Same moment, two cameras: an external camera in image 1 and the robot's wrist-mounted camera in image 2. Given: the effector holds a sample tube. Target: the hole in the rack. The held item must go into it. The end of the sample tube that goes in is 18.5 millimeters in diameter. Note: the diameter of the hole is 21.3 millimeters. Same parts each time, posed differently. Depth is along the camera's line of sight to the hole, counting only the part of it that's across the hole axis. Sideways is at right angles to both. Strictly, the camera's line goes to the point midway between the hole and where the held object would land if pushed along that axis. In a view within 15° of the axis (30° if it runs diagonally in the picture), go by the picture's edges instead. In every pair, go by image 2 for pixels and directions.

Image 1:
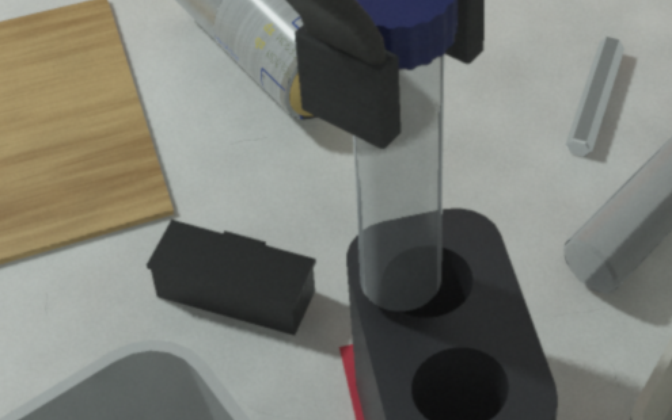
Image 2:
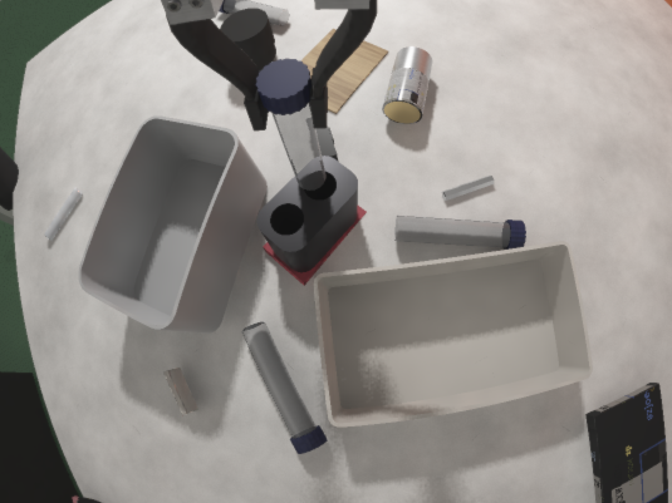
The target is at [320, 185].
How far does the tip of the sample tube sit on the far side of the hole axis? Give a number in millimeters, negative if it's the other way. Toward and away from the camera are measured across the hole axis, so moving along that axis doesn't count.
5

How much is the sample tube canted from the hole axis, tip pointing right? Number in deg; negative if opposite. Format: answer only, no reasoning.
3

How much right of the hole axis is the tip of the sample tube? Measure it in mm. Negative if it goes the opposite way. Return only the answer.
-5

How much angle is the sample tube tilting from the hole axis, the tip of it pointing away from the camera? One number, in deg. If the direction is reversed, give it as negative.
2

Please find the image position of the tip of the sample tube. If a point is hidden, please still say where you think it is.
[311, 177]

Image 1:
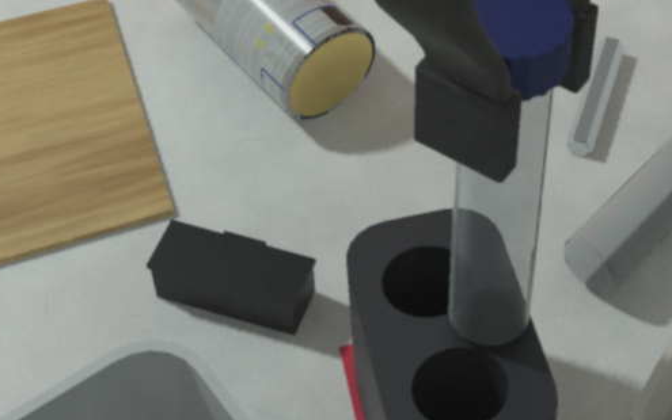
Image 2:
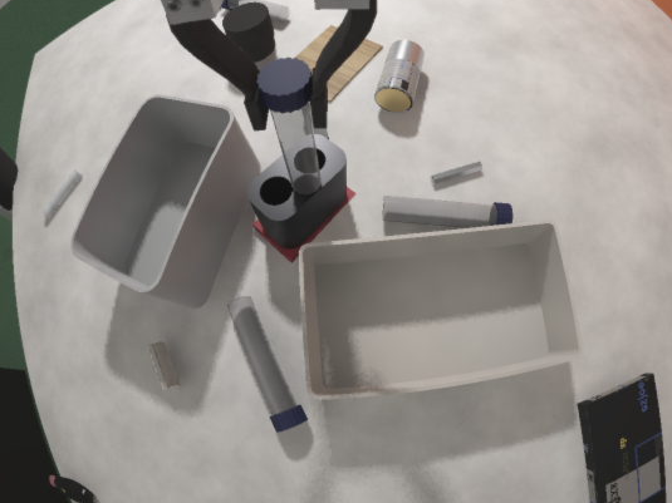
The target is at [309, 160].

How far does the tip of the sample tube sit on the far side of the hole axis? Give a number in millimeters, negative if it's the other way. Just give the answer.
-17

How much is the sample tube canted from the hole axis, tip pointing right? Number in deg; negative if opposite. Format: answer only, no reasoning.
1

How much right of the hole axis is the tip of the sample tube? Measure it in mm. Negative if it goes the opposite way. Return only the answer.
-4

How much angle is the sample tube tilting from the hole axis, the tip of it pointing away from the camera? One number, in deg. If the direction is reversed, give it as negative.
2

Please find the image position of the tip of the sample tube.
[306, 182]

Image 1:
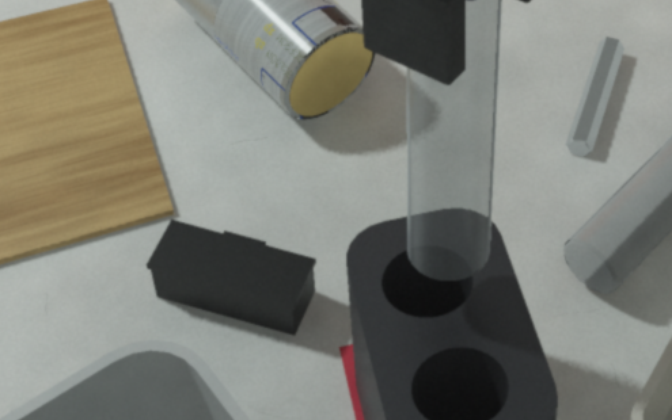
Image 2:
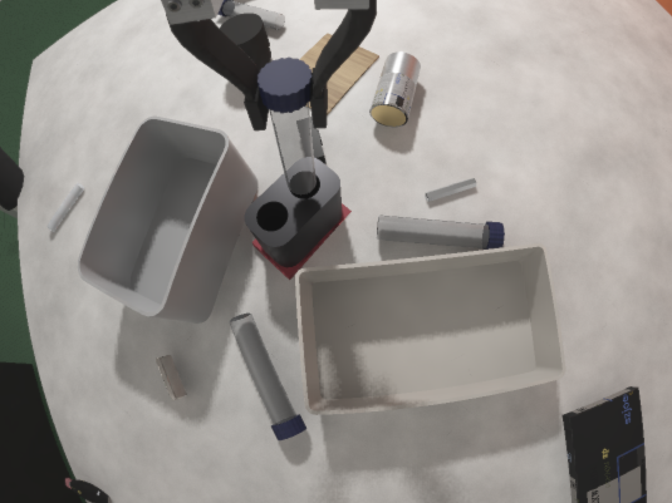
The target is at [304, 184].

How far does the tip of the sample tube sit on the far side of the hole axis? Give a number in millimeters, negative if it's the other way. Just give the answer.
-6

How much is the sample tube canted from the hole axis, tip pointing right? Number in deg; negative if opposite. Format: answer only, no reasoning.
-2

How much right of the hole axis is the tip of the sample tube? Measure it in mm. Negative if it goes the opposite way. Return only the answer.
-1

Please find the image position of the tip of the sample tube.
[301, 182]

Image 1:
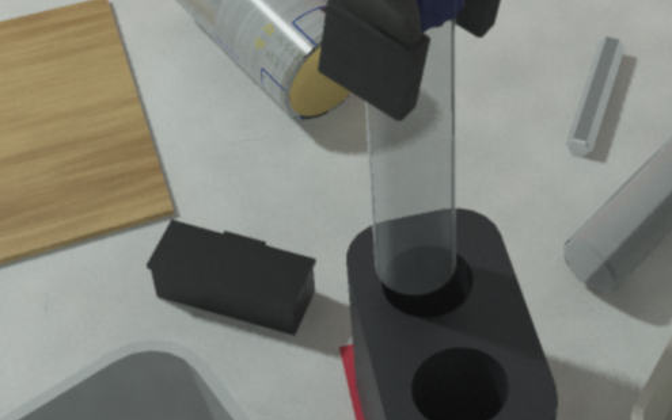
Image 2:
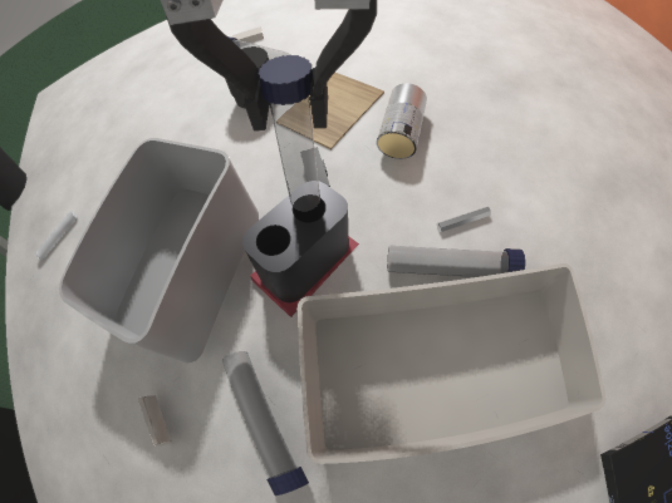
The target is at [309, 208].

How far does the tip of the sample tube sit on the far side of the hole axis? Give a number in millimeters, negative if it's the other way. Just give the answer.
2

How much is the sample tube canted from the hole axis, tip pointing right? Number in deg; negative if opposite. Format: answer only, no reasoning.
0

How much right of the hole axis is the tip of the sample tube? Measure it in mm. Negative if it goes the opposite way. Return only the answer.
-1

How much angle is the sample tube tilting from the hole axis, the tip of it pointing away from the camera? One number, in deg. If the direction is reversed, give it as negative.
0

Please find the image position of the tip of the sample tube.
[305, 199]

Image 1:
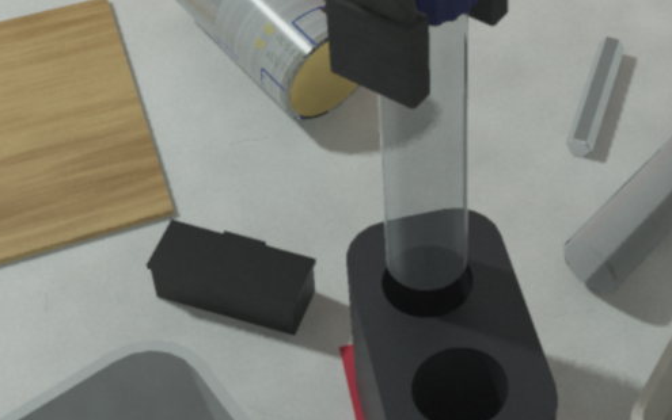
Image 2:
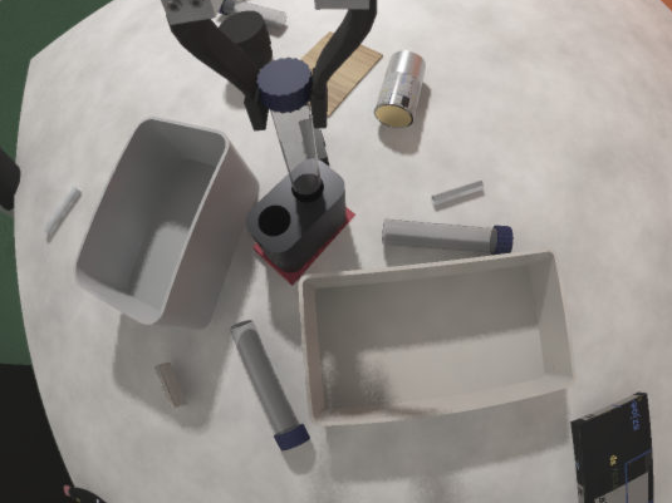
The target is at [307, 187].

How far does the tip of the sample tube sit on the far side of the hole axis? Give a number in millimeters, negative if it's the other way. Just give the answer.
0

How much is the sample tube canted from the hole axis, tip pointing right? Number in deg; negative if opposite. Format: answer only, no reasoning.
0

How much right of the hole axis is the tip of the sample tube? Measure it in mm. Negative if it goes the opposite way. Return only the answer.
0

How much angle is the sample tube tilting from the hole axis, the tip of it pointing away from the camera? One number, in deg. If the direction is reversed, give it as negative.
0

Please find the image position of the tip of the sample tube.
[306, 182]

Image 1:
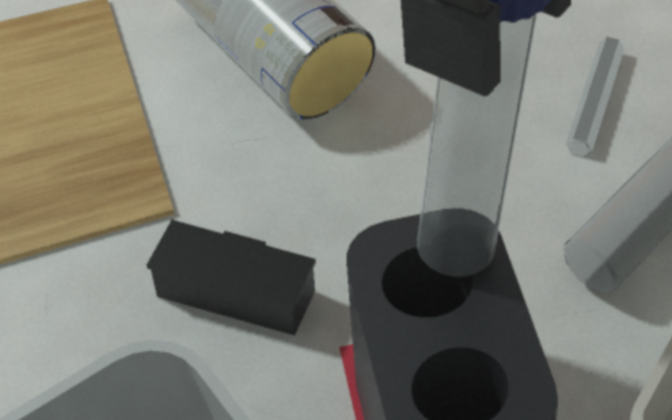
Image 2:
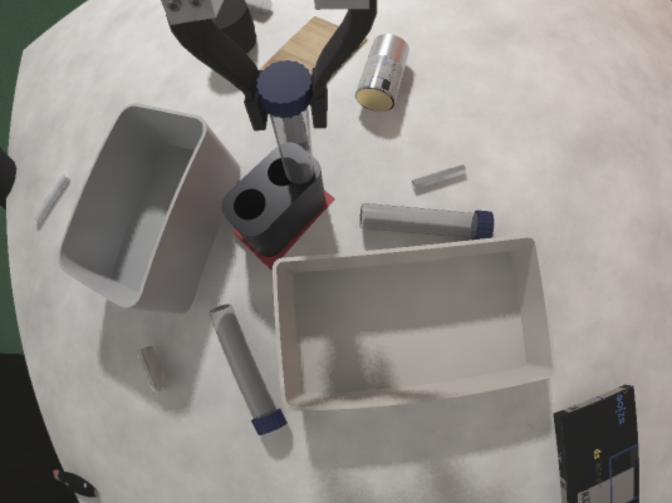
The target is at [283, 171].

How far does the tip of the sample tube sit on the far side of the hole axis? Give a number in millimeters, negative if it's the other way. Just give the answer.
-4

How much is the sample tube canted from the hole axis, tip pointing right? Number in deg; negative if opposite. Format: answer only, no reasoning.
-1

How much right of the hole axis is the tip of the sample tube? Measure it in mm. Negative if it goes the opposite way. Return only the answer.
10

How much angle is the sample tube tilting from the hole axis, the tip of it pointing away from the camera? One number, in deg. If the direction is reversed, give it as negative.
6

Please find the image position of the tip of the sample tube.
[299, 170]
